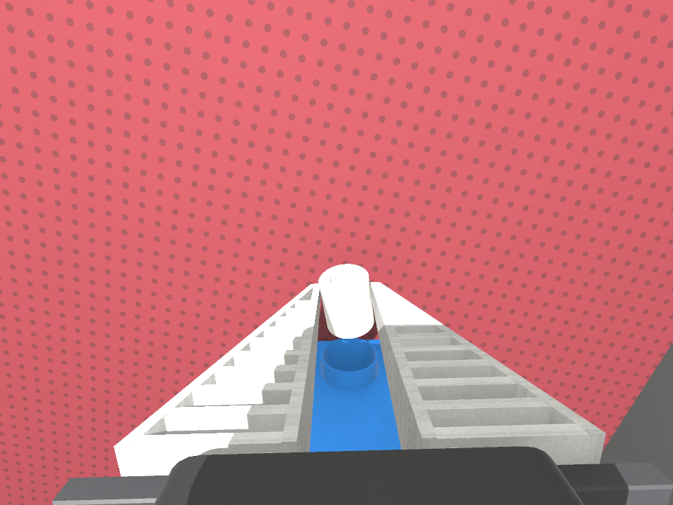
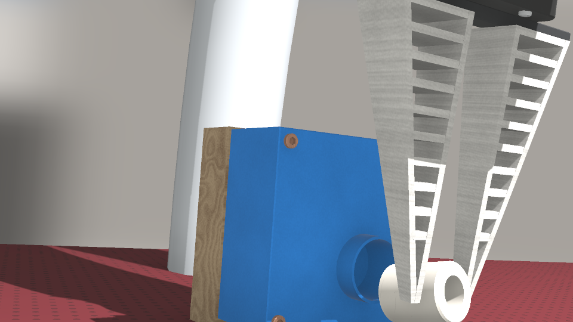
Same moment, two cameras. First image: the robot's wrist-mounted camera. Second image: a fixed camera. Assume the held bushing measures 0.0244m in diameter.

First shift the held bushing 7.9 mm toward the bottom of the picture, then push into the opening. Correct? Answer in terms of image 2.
No. That move goes the wrong way. Swing the held bushing's rear end 11° toward the bottom of the picture and 5° to the near side, pivoting on its leading end. Shift the held bushing 7.9 mm toward the top of the picture. Then guide it straight in.
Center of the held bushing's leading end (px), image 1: (350, 321)
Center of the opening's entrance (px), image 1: (349, 354)
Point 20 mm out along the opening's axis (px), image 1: (348, 320)
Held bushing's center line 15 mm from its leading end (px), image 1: (346, 298)
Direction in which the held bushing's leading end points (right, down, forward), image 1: [0.14, 0.85, 0.50]
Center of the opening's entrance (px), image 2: (377, 270)
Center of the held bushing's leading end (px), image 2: (397, 293)
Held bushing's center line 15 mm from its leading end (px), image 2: (426, 292)
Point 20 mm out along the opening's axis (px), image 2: (410, 276)
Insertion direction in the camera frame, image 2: [-0.58, -0.01, 0.82]
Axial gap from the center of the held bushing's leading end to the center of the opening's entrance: 14.3 mm
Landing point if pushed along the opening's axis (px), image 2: (374, 287)
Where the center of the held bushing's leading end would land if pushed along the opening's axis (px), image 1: (350, 345)
